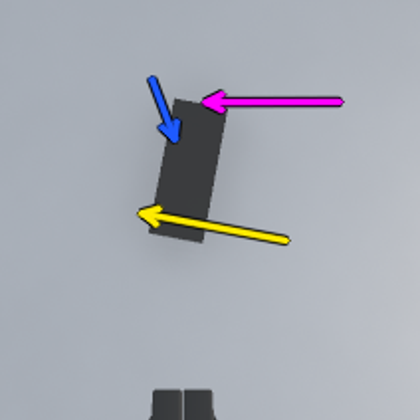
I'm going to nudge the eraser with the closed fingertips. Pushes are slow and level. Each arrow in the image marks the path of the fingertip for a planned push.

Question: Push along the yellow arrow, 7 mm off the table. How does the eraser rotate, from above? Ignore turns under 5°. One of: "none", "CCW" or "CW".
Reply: CW
